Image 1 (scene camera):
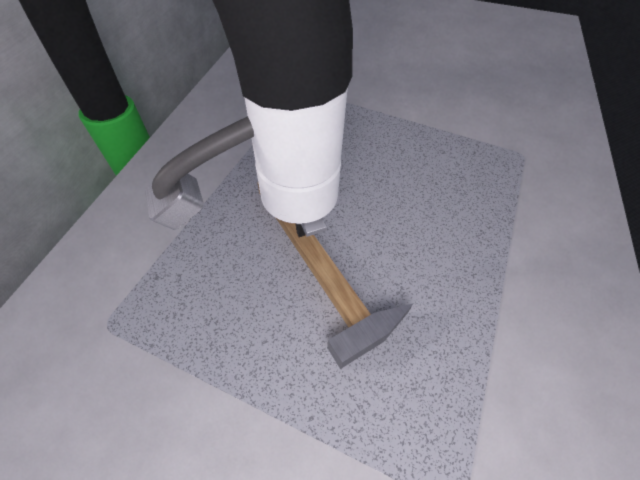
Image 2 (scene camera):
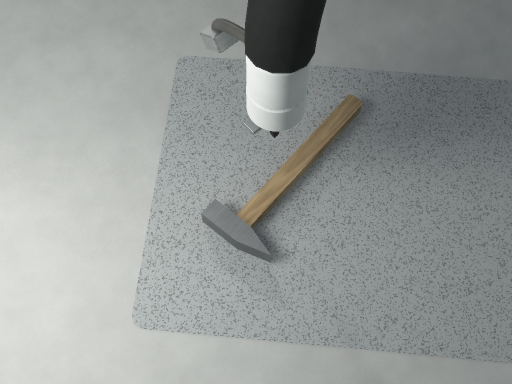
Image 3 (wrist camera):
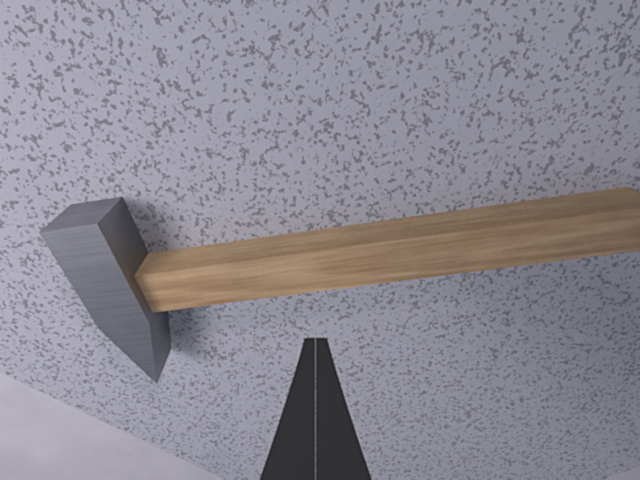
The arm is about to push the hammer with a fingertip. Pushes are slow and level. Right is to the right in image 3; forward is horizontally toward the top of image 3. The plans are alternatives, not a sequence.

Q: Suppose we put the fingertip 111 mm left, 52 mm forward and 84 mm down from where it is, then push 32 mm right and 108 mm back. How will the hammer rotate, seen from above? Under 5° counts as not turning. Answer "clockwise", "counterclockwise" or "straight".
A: straight

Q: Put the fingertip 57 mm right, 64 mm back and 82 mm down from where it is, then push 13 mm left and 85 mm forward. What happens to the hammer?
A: It slides, and turns counterclockwise by about 20° (seen from above).

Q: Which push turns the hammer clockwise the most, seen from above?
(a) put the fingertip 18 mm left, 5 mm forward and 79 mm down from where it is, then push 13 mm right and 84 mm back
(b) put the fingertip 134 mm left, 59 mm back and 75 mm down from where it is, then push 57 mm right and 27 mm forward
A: (a)

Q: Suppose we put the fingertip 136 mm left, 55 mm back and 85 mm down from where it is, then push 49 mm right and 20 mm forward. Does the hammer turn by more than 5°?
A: No

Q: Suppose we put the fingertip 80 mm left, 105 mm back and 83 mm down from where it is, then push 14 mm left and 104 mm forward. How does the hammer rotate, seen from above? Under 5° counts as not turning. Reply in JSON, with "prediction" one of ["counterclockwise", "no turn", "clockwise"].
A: {"prediction": "clockwise"}

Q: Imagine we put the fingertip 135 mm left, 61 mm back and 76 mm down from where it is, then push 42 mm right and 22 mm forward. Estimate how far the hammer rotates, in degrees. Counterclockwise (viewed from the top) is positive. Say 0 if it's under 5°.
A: 0
